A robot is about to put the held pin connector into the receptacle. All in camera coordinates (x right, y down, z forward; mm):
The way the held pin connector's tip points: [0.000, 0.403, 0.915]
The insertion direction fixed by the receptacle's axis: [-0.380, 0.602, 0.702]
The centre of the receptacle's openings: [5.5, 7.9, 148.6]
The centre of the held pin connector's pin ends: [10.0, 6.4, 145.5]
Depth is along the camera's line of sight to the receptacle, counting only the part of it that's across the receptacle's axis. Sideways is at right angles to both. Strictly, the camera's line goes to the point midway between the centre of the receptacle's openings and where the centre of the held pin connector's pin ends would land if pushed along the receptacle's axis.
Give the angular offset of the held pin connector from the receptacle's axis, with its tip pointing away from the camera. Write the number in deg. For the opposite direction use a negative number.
+26
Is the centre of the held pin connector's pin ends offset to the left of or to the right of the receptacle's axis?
Right
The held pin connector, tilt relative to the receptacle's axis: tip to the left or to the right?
Right
